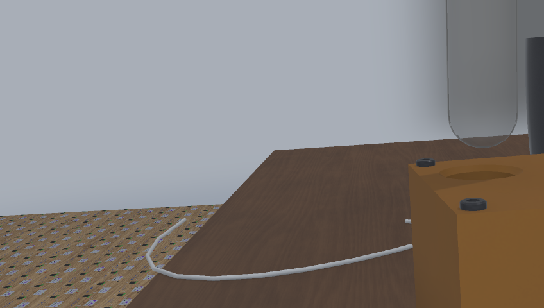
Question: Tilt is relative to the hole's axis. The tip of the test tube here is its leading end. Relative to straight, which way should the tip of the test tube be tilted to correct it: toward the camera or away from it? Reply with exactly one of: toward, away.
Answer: toward

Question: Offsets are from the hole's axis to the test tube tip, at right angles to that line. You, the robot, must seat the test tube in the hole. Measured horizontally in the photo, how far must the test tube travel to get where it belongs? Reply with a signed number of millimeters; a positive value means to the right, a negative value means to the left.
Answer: -1.1 mm

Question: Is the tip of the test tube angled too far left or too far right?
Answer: Too far left
